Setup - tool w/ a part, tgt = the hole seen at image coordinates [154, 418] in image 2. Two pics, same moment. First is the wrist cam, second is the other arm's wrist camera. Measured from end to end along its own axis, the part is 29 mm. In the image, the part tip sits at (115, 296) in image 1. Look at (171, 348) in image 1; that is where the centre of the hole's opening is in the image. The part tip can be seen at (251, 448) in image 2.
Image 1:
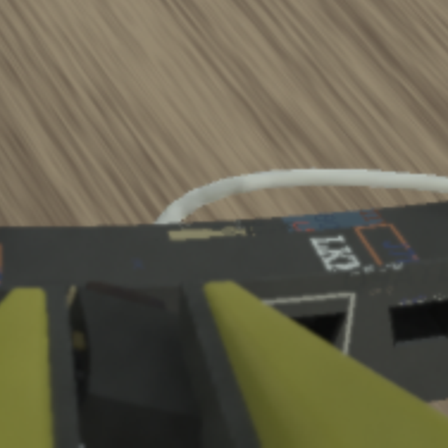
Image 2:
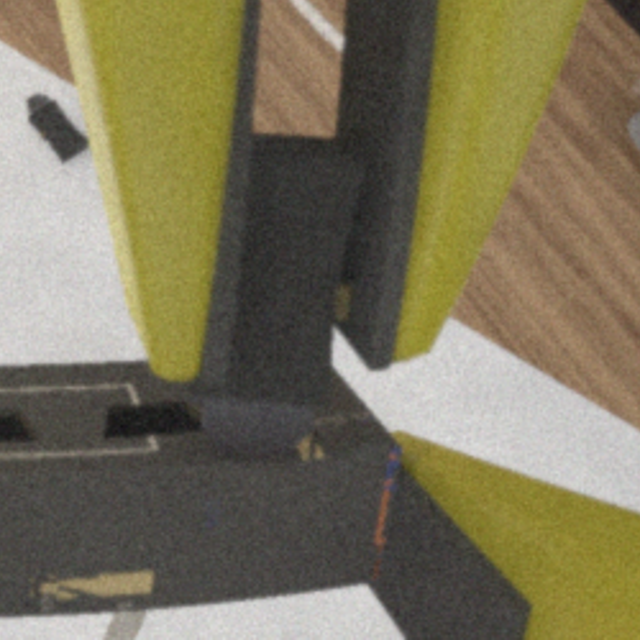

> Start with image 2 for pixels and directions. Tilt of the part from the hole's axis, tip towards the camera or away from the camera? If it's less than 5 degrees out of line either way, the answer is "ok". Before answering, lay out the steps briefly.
If it were straight, the part would be seen about 61° from end-on
It's seen about 58° from end-on
Its rear end leans 61 - 58 = 3° towards the camera, so its tip points away from the camera
Answer: ok
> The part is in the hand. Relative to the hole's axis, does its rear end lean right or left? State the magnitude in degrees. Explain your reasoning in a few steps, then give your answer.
Tip at (251, 448)
20 mm back along its center line: (279, 245)
If it were straight, that would be at (272, 239)
The difference has a component of 6.5 px right
At about 11.89 px/mm, that's 6.5 / 11.89 = 0.5 mm
Its rear end leans asin(0.5 / 20) = 1° that way, so its tip points left
Answer: 1 degree right
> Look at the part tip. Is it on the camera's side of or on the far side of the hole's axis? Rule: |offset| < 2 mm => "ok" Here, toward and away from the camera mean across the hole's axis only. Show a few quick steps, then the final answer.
Image 2: tip at (251, 448), hole at (154, 418)
Image 1: tip at (115, 296), hole at (171, 348)
Let g be the gap along the axis, d the offset away from image 2's camera, and s the offset to the right in image 2
s ≈ 9.2 mm
In image 2 it looks -2.4 mm out along the axis: 0.89 g + 0.46 d - 0.02 s = -2.4
In image 1 it looks -4.9 mm across the axis (right is positive): -0.5 d - 0.87 s = -4.9
Solving: g = 0.7 mm, d = -6.2 mm
Answer: camera's side
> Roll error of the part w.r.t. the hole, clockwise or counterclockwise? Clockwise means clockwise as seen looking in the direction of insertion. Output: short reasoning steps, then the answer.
Across its tip, its midline runs from (223, 446) to (279, 451)
Matched to the hole, that would run from (223, 451) to (278, 446)
So it's rolled about 19° clockwise
Answer: clockwise
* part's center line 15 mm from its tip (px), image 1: (126, 360)
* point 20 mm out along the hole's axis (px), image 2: (167, 221)
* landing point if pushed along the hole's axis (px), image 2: (250, 455)
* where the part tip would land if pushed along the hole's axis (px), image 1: (114, 293)
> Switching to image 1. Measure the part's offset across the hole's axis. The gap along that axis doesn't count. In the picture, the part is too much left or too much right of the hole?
Too much left
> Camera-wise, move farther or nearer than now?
Farther
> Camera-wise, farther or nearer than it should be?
Nearer
